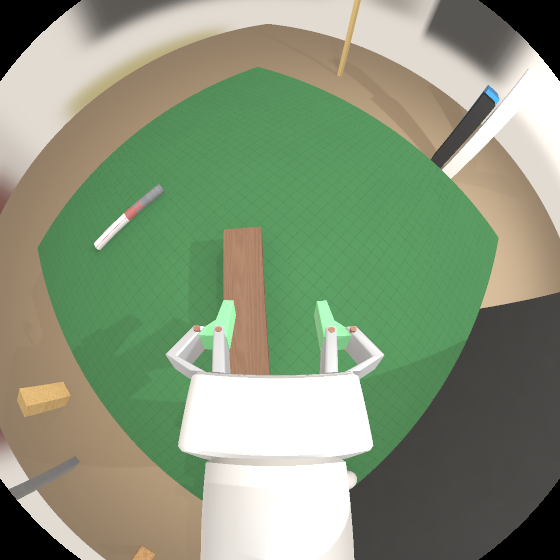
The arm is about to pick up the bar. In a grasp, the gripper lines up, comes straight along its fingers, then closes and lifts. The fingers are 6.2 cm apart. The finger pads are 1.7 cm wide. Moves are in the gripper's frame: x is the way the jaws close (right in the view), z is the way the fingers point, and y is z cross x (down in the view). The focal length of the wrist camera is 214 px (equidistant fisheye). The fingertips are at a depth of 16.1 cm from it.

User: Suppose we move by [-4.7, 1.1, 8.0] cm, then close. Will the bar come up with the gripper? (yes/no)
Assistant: no

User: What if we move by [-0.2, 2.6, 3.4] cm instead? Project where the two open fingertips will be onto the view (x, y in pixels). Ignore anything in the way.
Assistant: [240, 301] and [304, 301]

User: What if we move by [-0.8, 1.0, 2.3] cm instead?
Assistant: [230, 297] and [301, 297]

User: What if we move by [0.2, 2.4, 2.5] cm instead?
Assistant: [243, 307] and [310, 307]

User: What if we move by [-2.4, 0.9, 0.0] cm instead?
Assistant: [207, 315] and [283, 317]
